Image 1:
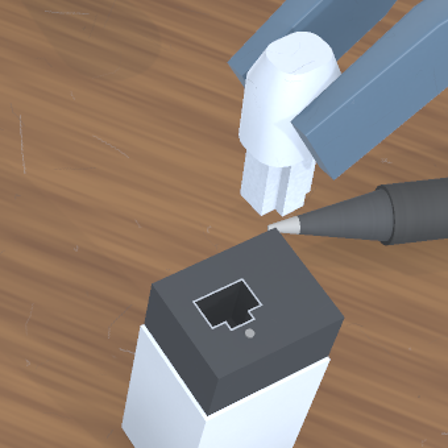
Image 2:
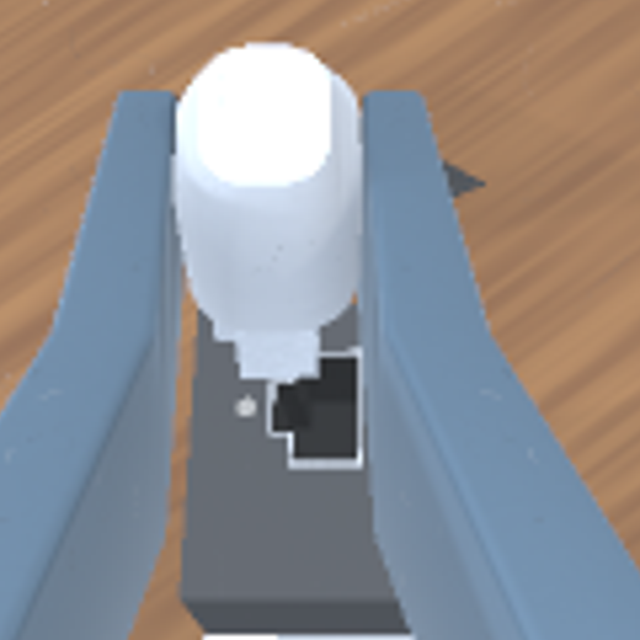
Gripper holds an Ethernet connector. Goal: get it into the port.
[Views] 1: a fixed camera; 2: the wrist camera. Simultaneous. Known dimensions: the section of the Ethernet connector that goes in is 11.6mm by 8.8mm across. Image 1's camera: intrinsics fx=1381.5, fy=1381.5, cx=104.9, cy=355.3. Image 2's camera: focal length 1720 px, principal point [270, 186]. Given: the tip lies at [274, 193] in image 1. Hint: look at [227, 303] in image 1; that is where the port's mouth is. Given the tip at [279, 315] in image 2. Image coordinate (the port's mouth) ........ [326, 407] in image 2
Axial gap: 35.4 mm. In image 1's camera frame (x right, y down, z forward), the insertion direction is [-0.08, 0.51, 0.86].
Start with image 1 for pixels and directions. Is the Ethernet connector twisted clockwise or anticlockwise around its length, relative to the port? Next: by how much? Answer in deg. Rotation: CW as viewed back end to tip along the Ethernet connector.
Anticlockwise, 2 degrees
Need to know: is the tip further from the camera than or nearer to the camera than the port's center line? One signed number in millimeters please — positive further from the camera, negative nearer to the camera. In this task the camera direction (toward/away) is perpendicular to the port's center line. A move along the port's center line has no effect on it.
3.3
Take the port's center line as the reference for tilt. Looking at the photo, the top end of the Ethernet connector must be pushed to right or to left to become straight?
right
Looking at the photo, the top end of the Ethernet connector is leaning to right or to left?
left
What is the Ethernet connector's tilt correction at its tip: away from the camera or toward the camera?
The tip needs 4° away from the camera.
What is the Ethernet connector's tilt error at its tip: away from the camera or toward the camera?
The tip is off by 4° toward the camera.
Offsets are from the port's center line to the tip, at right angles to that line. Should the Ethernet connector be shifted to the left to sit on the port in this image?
Yes
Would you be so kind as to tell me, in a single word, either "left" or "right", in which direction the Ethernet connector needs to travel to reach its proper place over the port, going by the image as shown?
left
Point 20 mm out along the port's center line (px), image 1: [242, 249]
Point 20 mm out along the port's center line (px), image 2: [302, 335]
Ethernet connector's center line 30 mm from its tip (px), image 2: [267, 149]
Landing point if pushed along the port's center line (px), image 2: [326, 447]
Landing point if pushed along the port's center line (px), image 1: [244, 294]
